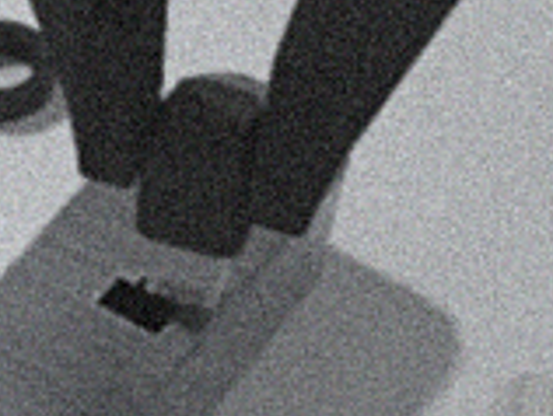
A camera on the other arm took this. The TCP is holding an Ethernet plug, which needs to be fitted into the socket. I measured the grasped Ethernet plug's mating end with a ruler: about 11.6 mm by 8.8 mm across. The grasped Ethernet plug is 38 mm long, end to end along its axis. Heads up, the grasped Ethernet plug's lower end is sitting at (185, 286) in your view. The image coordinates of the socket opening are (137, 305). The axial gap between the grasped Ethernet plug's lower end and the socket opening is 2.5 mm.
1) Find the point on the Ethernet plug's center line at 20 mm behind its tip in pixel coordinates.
(199, 197)
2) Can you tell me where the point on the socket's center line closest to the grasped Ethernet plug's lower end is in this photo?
(138, 295)
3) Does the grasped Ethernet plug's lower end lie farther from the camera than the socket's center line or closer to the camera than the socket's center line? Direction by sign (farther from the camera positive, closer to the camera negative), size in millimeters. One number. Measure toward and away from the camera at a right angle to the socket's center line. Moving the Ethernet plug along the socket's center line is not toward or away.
3
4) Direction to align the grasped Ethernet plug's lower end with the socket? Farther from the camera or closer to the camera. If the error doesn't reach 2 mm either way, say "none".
closer
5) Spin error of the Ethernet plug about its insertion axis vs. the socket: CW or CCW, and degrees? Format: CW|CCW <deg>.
CCW 14
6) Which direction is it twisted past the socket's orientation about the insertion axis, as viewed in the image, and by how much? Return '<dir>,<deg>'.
counterclockwise,14
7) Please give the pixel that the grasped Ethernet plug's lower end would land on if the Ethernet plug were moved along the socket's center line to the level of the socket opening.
(184, 296)
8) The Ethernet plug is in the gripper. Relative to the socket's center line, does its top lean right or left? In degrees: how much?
0°
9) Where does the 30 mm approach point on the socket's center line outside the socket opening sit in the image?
(153, 171)
